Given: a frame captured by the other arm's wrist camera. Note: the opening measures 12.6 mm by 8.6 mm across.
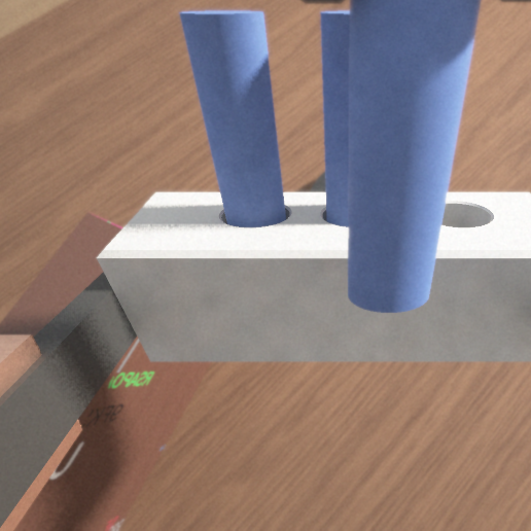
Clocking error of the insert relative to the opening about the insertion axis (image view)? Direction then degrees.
CCW 3.1 deg

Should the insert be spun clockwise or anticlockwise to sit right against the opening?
clockwise

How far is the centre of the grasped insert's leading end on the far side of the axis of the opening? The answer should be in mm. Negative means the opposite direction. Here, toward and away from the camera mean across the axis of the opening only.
-24.2

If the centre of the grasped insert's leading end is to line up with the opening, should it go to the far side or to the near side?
far side

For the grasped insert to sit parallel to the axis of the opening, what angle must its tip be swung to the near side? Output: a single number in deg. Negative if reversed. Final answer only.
-2.5

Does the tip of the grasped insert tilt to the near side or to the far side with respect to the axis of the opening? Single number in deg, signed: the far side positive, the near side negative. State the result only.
-2.5

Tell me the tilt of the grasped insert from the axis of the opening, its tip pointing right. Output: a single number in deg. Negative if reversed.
0.9

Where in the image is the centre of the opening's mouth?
(457, 213)

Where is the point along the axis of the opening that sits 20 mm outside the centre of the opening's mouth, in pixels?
(481, 103)

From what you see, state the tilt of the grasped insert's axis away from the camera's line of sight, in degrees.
47.2 degrees

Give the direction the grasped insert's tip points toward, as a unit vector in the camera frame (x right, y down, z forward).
[0.00, 0.85, 0.52]

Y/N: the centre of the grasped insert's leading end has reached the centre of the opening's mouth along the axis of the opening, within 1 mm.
yes

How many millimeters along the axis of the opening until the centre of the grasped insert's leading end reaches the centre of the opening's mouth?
0.3 mm

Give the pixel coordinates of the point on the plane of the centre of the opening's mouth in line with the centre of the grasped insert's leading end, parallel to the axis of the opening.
(388, 295)

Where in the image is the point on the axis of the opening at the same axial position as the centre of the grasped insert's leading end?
(457, 212)
